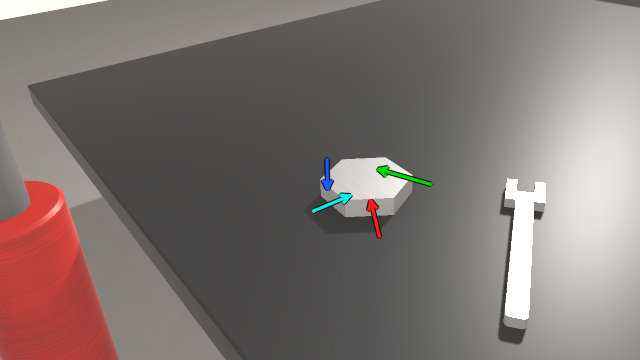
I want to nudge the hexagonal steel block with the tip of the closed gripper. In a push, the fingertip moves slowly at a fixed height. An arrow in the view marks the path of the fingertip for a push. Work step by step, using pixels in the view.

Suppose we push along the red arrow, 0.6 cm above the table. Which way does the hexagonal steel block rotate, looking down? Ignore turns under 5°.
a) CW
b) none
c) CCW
Center of mass: [366, 185]
Path: [379, 236] to [370, 200]
Looking along the push, its line passes 0.1 cm right of the center of mass.
That leaves almost no lever to turn it.
Answer: b
